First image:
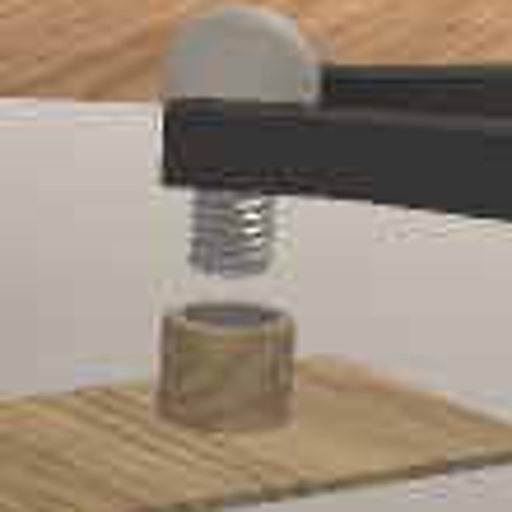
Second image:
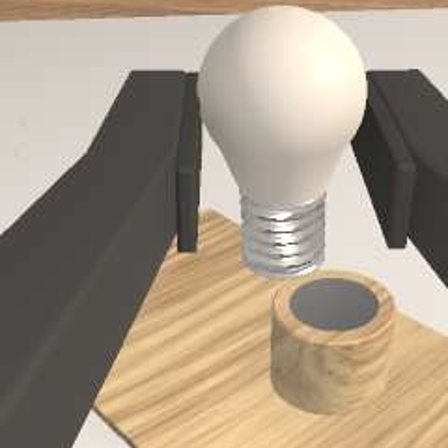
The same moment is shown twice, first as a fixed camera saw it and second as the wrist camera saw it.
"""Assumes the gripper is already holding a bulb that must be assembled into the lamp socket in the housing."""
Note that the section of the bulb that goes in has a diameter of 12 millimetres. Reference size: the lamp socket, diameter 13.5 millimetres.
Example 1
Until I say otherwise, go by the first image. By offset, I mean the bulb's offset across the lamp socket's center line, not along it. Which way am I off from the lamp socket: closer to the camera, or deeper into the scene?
Closer to the camera.
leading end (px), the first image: (230, 266)
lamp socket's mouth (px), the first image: (229, 315)
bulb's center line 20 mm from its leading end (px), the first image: (236, 125)
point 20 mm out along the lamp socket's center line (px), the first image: (236, 176)
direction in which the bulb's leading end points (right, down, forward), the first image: [0.00, 0.95, 0.31]
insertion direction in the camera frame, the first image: [-0.01, 0.96, 0.29]
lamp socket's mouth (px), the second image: (334, 303)
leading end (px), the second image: (283, 257)
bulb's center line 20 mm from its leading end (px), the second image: (282, 130)
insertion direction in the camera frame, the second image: [0.02, 0.96, 0.29]
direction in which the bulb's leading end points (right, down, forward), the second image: [0.04, 0.96, 0.29]
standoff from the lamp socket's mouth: 9.1 mm
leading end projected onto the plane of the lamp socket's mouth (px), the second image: (282, 307)
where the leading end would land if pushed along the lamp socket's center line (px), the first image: (227, 329)
